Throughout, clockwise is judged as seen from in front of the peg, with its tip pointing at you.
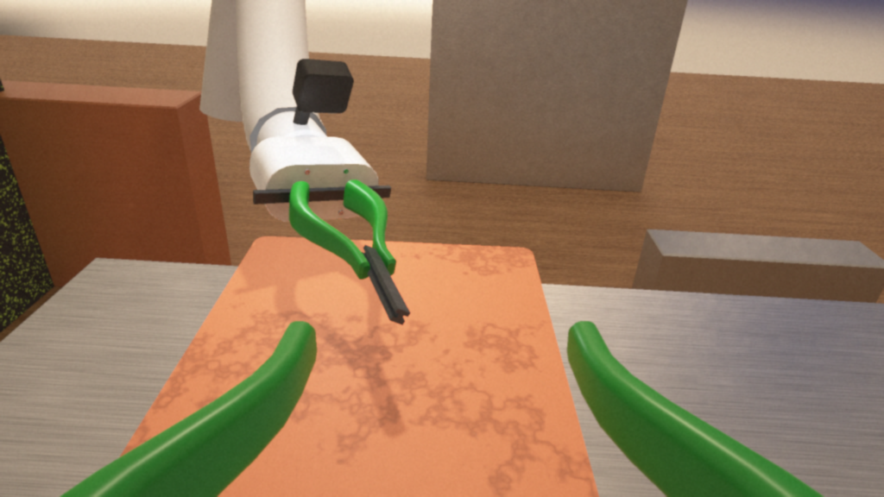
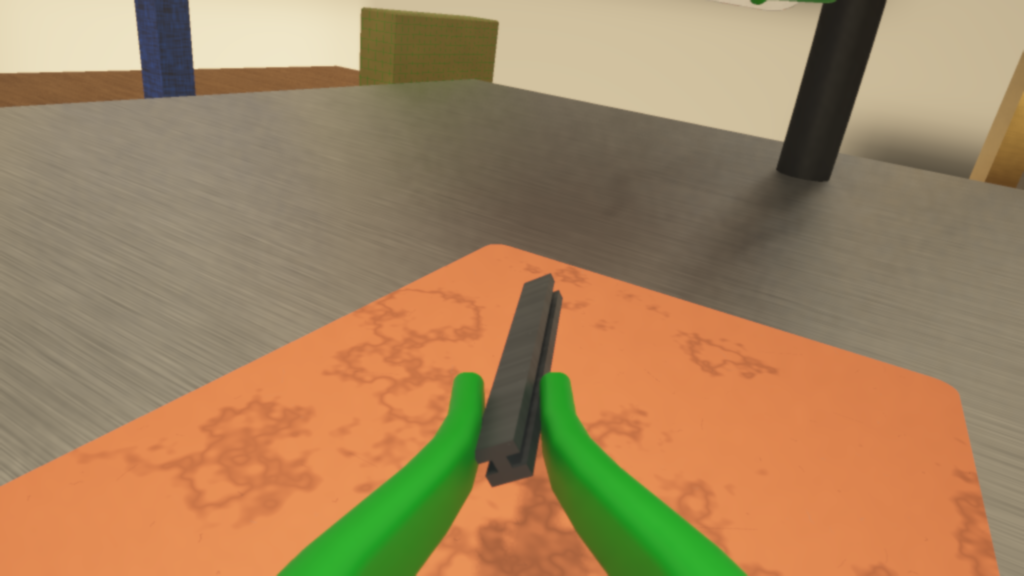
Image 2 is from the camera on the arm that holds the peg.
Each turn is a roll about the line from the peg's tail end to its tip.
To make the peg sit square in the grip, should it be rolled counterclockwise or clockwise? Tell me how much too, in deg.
26° counterclockwise
